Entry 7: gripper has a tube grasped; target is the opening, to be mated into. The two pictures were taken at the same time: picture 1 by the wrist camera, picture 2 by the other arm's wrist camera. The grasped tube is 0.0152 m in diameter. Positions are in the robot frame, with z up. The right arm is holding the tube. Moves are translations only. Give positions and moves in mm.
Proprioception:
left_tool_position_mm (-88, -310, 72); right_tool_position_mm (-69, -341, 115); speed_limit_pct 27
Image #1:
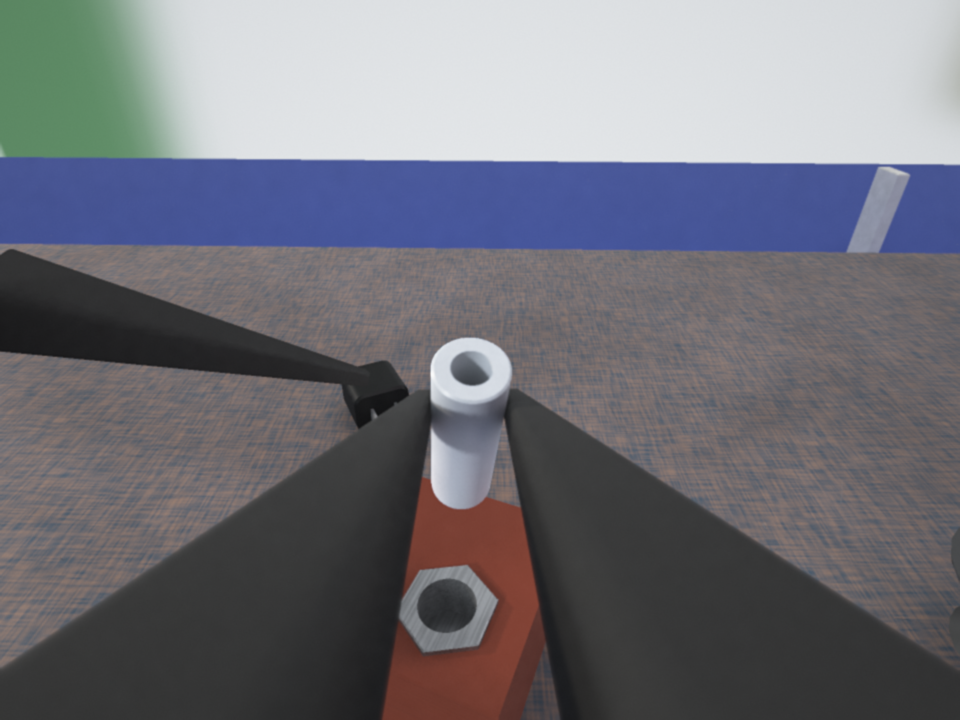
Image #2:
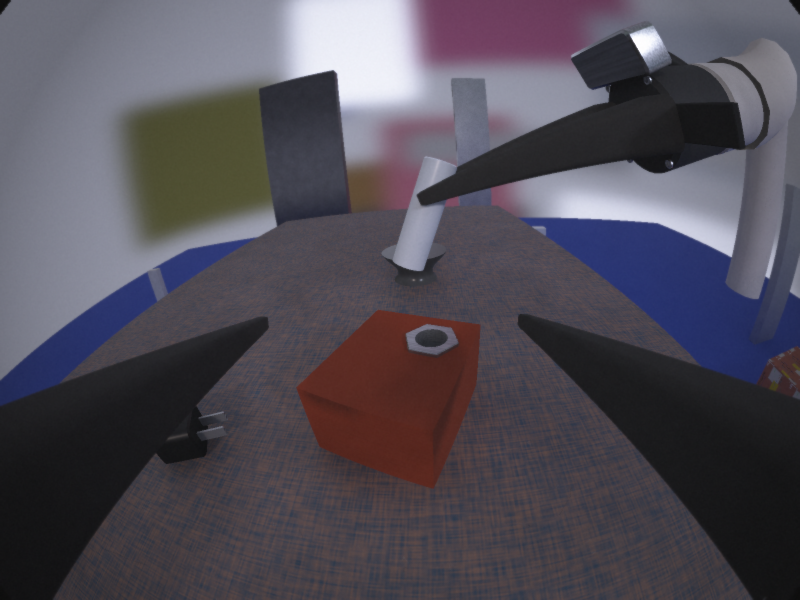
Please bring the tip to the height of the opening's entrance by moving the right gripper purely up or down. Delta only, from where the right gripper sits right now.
(0, 0, -38)

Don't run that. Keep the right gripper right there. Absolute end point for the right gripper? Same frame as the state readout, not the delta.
(-69, -341, 115)
